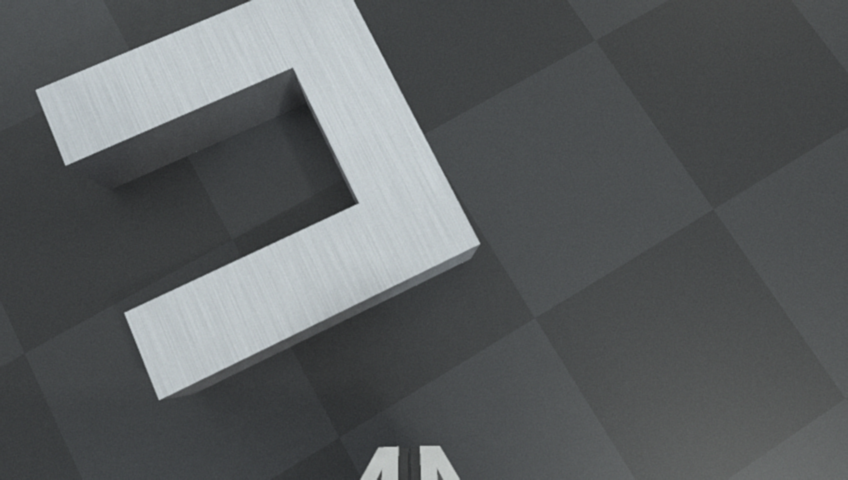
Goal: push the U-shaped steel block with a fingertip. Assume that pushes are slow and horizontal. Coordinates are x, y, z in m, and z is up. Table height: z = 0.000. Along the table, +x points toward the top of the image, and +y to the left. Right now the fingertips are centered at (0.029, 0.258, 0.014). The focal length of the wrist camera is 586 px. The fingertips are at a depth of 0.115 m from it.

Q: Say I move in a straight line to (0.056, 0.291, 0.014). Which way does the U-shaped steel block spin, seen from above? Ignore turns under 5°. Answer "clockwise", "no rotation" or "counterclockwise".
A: clockwise
